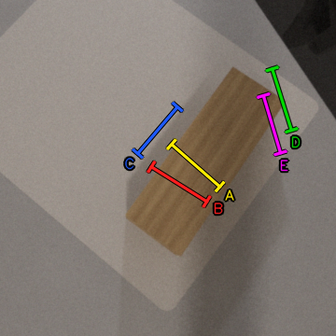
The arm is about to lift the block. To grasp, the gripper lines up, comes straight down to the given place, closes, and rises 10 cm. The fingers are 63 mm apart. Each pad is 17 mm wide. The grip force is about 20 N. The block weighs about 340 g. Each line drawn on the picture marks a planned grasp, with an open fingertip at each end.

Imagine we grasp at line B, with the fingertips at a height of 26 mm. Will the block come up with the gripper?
No
